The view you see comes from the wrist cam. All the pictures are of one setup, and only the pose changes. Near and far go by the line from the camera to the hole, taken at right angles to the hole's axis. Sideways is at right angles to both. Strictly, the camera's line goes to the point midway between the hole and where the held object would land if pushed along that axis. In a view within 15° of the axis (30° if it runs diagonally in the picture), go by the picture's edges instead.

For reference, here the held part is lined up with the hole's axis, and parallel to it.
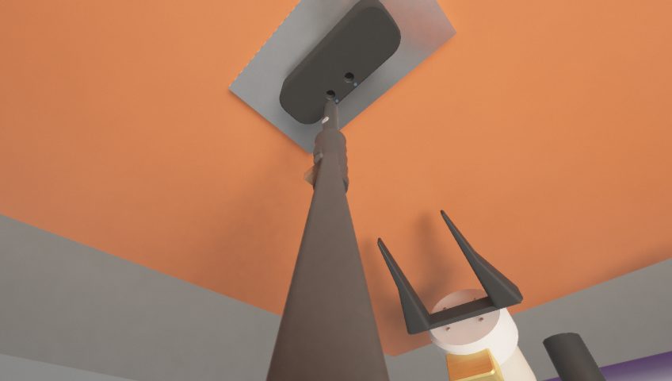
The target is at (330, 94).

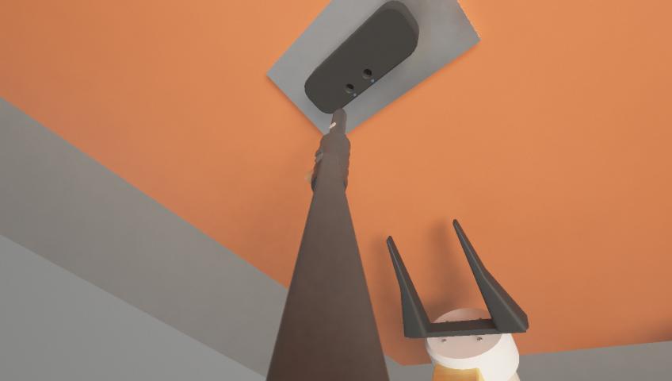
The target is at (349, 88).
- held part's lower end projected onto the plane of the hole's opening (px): (350, 91)

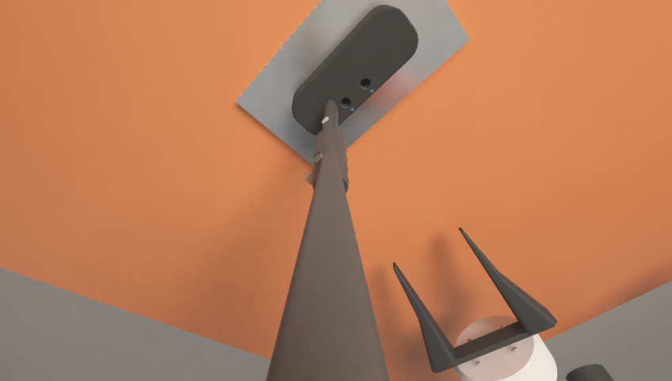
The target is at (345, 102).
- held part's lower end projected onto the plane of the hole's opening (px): (330, 103)

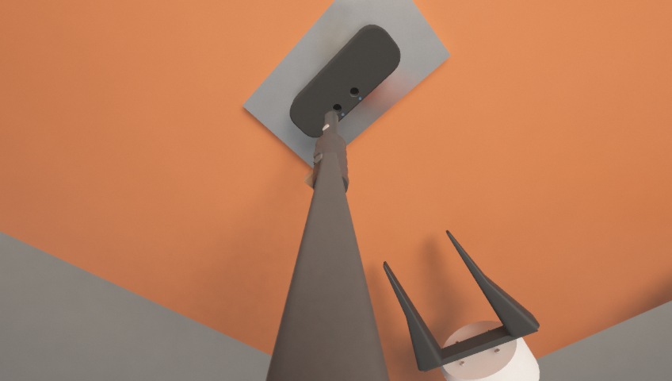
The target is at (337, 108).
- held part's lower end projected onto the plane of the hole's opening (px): (331, 104)

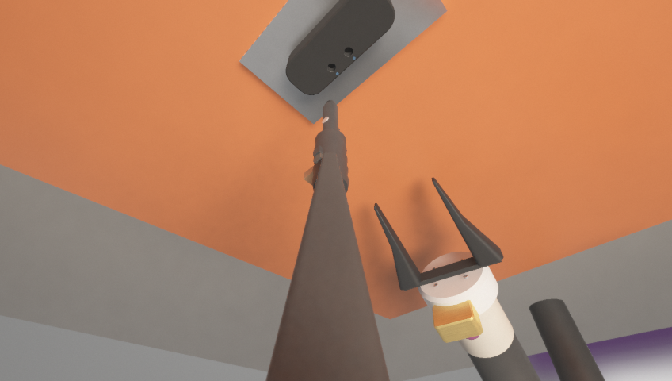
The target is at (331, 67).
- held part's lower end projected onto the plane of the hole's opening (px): (331, 70)

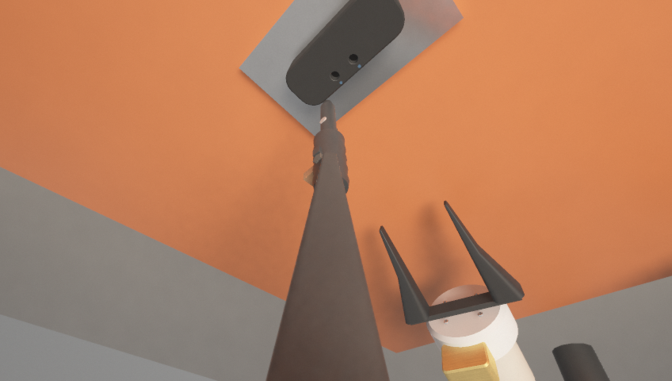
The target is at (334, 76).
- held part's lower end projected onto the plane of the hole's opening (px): (331, 85)

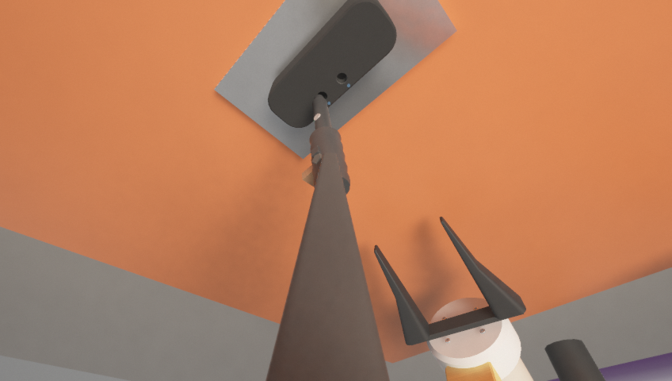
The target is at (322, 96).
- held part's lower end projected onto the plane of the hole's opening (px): (319, 97)

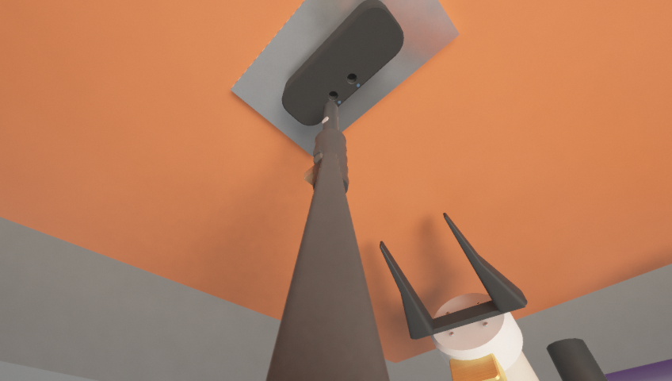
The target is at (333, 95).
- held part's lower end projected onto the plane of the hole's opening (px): (330, 95)
